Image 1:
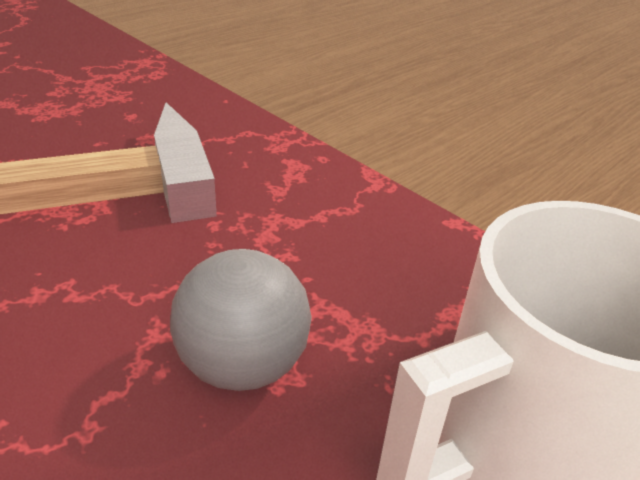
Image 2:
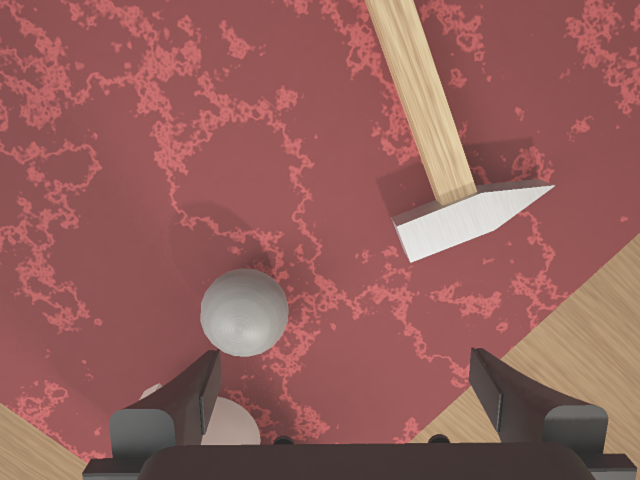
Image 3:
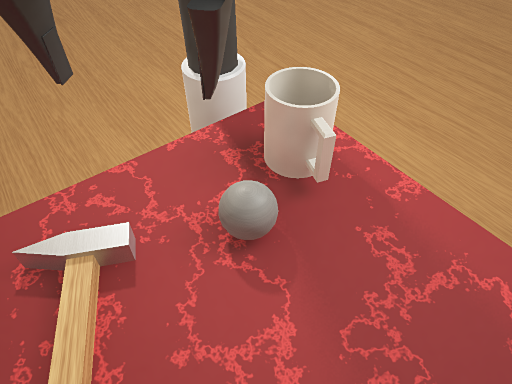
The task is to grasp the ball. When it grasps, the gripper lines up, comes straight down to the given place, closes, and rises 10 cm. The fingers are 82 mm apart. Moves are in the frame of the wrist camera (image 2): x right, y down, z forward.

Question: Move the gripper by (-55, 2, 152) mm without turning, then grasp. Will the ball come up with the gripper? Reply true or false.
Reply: true

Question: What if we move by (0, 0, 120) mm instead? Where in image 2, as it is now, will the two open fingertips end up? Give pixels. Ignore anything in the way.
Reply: (261, 314) and (408, 313)
